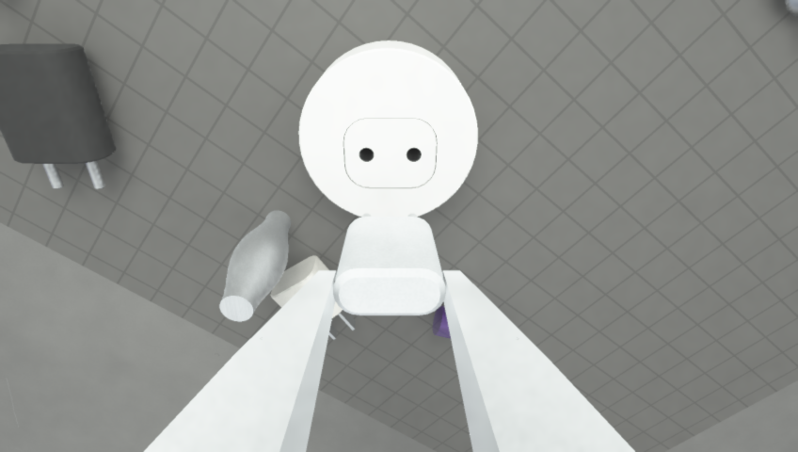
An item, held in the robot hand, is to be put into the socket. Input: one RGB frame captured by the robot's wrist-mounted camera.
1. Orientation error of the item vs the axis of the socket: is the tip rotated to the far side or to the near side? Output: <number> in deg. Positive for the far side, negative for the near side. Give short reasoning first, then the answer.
If it were straight, the item would be seen about 29° from end-on
It's seen about 19° from end-on
Its tail end leans 29 - 19 = 10° to the near side, so its tip points to the far side
Final answer: +10

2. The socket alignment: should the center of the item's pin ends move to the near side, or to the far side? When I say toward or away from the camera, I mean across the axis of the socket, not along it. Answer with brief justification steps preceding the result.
Tip at (389, 217), socket at (390, 154)
Gap along the axis ≈ 6.6 mm
Pushed straight in, it lands at (389, 210)
Its miss has a component of 55.5 px to the far side
Scale that way ≈ 2.2 px/mm
Offset = 55.5 / 2.2 = 25.2 mm
Final answer: near side

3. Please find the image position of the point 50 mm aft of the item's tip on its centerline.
(389, 271)

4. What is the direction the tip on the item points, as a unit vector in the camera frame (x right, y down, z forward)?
[0.00, -0.35, 0.94]

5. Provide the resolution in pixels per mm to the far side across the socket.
2.4
